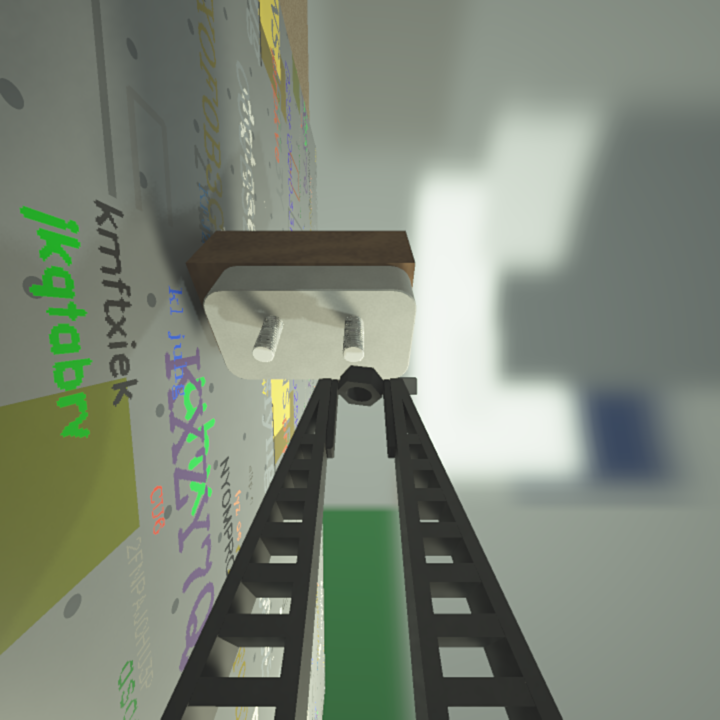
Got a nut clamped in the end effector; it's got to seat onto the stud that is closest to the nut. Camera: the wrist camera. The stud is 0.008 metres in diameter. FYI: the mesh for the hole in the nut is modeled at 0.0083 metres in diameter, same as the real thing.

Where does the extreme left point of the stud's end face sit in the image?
[342, 354]
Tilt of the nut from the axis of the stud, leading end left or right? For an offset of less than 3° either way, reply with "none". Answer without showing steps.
right
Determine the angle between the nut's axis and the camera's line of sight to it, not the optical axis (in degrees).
54°
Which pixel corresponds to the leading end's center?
[362, 377]
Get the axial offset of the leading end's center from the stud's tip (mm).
12.3 mm
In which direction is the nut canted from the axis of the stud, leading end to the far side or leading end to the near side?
near side
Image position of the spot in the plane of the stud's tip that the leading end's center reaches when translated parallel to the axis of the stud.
[362, 353]
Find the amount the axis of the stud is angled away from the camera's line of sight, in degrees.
41°
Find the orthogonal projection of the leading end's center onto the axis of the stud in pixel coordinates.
[352, 378]
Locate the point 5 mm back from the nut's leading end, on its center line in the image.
[360, 390]
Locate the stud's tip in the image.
[353, 354]
